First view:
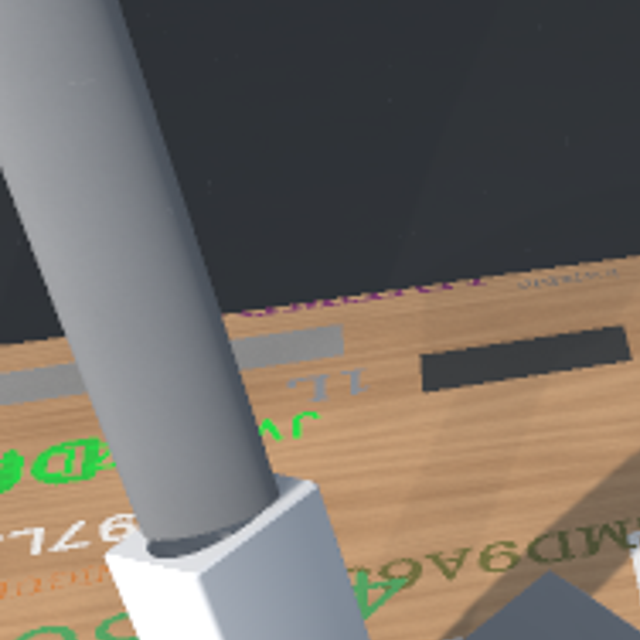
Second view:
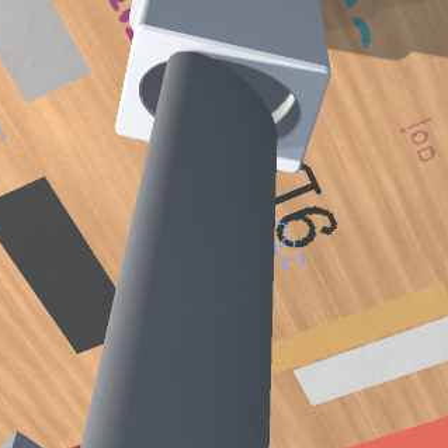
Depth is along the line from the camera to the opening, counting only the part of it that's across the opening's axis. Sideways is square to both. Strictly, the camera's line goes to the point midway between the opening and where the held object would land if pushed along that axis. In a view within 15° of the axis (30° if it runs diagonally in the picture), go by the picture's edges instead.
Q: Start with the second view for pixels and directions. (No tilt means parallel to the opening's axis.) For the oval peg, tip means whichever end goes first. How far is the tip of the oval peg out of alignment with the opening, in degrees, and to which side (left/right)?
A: 2 degrees, right
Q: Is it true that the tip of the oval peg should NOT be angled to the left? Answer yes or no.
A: no
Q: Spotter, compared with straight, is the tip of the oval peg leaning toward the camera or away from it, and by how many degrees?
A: Toward the camera, 2°
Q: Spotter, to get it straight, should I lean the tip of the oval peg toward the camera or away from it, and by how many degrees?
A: Away from the camera, 2°
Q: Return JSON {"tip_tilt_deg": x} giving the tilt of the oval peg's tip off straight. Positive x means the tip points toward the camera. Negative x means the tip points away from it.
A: {"tip_tilt_deg": 2}
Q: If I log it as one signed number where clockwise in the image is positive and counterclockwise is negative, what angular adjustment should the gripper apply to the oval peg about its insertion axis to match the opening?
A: -31°
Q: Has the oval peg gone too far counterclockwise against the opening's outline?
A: No
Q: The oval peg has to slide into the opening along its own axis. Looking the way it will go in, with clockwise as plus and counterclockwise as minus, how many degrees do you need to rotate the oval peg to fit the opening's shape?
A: -31°
